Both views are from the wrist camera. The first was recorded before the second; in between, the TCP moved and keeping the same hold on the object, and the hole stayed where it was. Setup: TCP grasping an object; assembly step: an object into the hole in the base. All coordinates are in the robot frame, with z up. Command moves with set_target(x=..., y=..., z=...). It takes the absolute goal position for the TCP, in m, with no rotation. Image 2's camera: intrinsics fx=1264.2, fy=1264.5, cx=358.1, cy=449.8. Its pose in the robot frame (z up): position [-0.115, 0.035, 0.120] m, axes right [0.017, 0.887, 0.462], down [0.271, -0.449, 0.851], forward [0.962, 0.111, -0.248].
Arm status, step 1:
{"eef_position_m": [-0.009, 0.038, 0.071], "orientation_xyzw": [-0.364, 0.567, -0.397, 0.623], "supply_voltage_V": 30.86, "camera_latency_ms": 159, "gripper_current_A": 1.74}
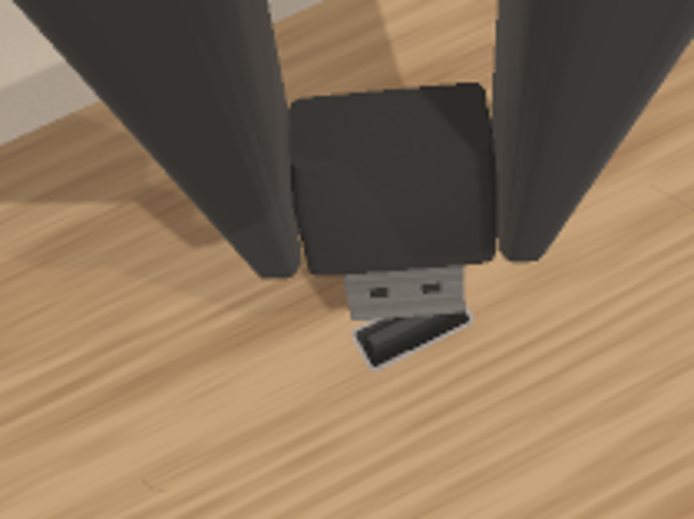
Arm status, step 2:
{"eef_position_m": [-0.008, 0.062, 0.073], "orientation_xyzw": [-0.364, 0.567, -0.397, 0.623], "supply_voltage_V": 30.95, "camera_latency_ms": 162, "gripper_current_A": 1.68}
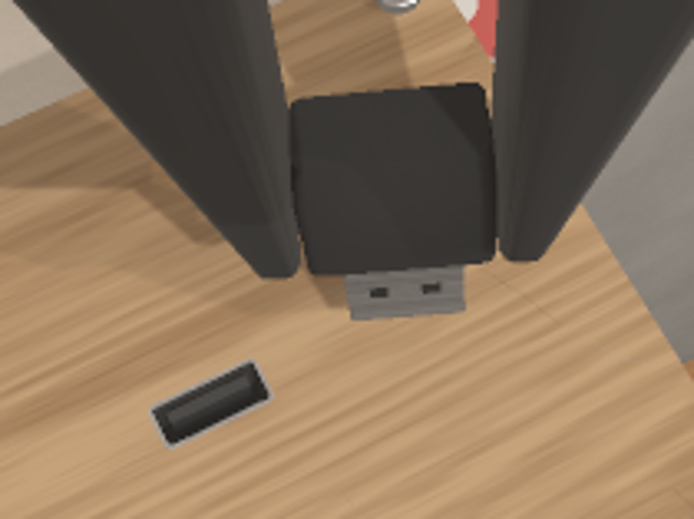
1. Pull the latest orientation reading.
[-0.364, 0.567, -0.397, 0.623]
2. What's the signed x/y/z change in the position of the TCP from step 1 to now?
[0.001, 0.024, 0.002]
